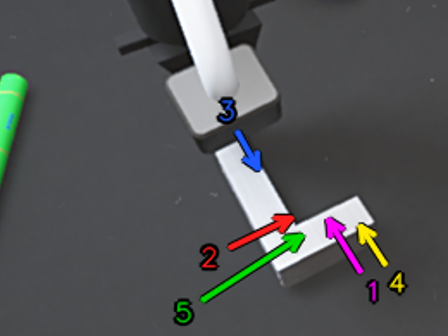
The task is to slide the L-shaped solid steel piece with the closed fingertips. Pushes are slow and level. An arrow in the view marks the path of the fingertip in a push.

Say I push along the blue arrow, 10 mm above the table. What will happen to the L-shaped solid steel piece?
It slides along with almost no turn.
